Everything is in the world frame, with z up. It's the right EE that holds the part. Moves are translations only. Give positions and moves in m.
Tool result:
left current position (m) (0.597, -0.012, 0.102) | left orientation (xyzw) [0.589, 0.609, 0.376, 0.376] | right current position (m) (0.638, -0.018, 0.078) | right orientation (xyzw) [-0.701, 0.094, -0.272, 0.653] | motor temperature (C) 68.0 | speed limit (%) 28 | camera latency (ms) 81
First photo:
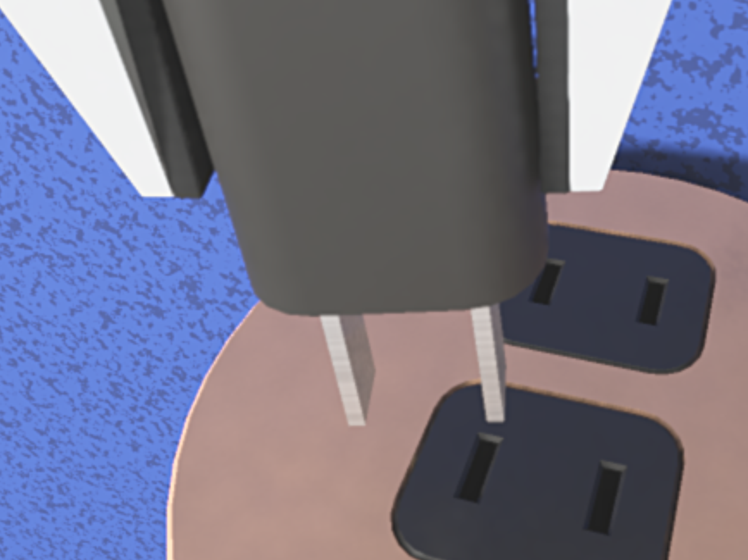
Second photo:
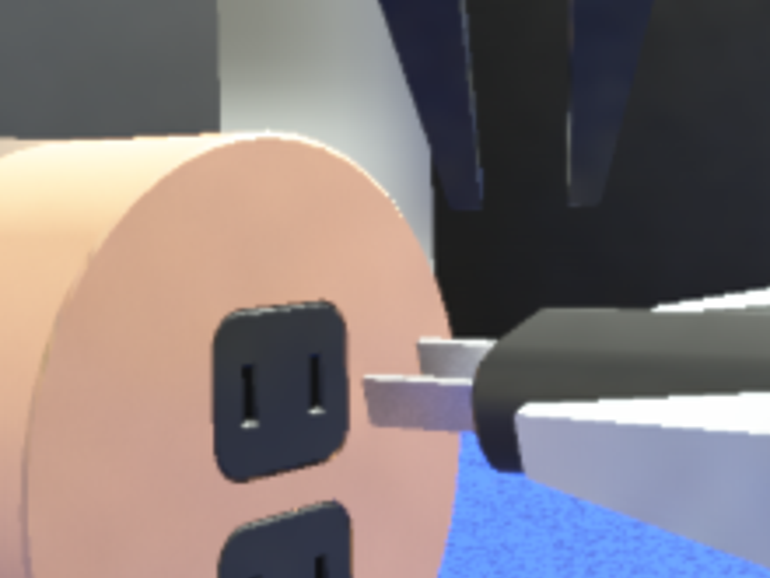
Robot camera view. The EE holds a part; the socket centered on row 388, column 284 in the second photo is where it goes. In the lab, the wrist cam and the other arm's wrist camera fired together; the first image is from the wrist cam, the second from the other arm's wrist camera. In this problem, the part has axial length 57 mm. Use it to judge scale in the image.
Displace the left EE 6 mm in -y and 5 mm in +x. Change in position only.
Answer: (0.005, -0.006, 0.000)
